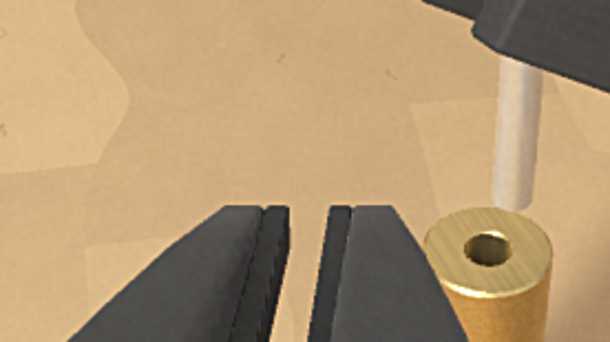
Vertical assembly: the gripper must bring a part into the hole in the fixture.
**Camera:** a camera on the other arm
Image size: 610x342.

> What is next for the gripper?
Swing the part's upper end 3 degrees away from the camera, pivoting on its tip. Shift the part 2.6 mm left. Then guide it straight in.
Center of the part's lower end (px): [512, 196]
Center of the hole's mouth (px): [488, 248]
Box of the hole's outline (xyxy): [464, 232, 511, 265]
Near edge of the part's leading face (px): [511, 211]
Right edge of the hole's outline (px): [511, 250]
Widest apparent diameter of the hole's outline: 48 px
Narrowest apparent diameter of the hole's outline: 33 px
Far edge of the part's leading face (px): [513, 182]
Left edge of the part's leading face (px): [491, 195]
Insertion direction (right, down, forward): [-0.02, 0.73, 0.68]
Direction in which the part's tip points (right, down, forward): [-0.02, 0.70, 0.71]
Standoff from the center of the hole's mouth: 9.2 mm
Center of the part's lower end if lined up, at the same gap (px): [491, 196]
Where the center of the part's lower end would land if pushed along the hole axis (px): [508, 248]
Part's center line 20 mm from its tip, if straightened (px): [522, 71]
